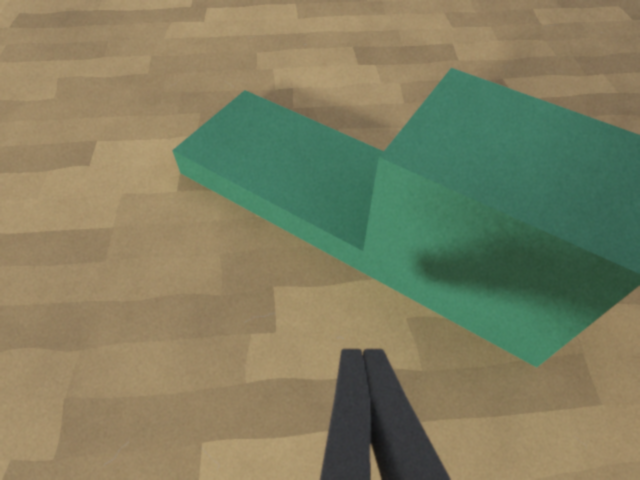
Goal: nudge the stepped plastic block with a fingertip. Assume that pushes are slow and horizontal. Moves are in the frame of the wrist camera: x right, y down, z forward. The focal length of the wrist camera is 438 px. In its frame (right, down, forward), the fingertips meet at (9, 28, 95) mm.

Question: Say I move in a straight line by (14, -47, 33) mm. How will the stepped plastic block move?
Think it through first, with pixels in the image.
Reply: The push goes from (361, 370) to (398, 176).
In the image, it goes mostly up.
The center of mass is at (437, 205). Projected to the push's height, it's at (451, 166).
The push's line passes left of the center of mass.
Pushing up, left of the center of mass, turns it clockwise.
Answer: It slides, and turns clockwise by about 15° (seen from above).
